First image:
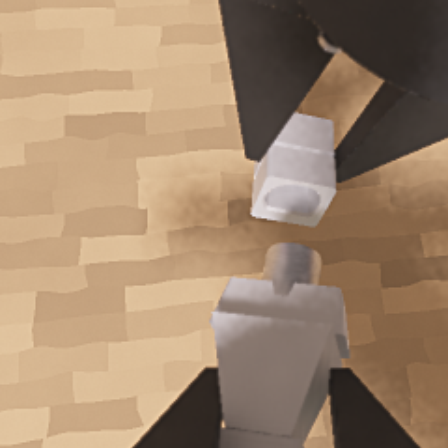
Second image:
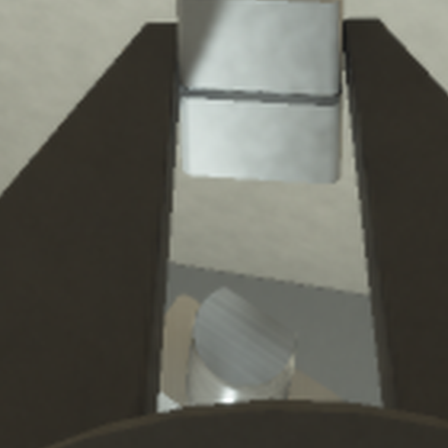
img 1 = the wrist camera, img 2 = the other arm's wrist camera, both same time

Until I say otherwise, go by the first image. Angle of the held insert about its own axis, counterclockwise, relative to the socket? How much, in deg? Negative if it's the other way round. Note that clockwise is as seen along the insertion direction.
24
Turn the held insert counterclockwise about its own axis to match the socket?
no
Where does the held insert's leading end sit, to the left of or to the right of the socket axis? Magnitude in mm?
right, 0.6 mm
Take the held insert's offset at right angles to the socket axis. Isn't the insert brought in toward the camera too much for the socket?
Yes
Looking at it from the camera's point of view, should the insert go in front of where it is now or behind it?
behind
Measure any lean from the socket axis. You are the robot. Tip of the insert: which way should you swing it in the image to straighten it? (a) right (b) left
b
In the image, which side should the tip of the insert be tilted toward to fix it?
Left
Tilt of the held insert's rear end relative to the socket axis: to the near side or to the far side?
far side
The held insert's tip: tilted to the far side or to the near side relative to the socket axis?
near side
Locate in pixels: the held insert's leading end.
(294, 255)
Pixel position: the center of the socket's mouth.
(292, 202)
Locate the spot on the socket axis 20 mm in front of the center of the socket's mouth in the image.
(291, 274)
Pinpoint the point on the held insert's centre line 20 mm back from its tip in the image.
(278, 346)
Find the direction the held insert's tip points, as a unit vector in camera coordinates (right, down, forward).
[0.17, -0.76, 0.63]
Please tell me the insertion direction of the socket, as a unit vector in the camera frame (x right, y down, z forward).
[0.02, -0.72, 0.70]
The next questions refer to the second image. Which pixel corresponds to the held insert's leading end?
(244, 332)
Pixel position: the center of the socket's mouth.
(267, 121)
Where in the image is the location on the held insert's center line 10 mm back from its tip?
(236, 391)
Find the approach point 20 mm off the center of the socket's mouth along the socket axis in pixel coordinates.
(268, 261)
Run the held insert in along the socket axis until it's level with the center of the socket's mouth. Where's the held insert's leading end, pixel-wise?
(241, 180)
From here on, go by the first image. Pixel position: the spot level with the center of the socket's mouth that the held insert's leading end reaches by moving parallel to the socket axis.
(295, 180)
